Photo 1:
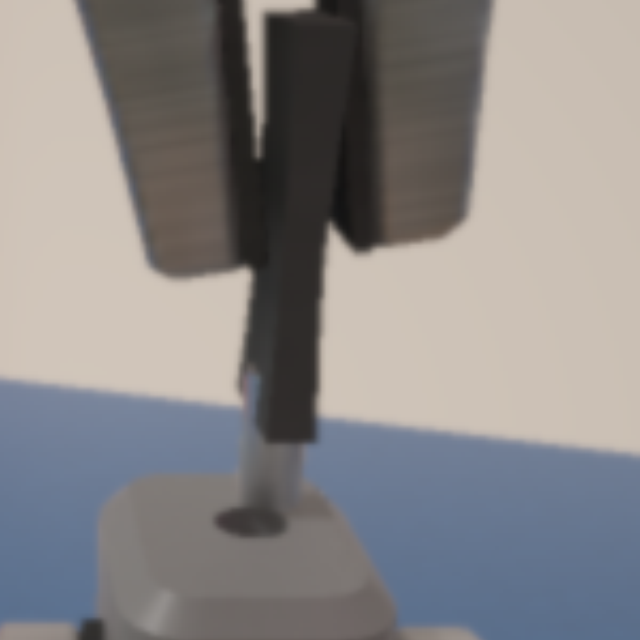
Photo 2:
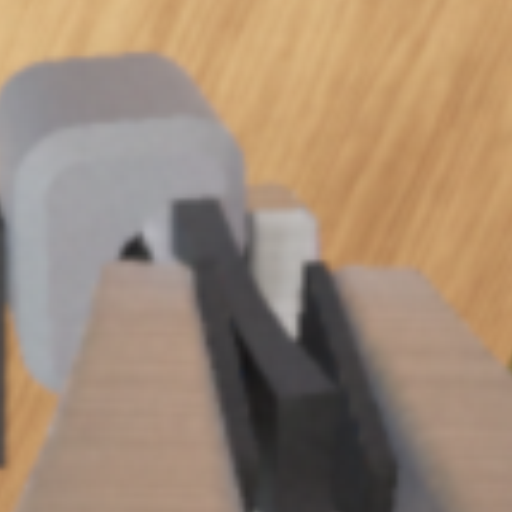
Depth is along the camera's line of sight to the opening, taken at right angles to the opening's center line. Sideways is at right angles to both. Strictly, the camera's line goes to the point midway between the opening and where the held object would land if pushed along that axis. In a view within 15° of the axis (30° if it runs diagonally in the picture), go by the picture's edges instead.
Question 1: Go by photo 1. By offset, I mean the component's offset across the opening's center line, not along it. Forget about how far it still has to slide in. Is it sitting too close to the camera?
No

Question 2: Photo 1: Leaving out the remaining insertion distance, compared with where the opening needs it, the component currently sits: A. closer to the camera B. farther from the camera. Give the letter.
B

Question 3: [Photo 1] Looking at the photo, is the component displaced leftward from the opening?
No

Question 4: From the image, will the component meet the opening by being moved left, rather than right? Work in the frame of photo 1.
Yes

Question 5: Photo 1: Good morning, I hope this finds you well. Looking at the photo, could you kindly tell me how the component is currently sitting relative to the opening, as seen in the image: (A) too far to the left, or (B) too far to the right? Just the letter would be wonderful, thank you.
B
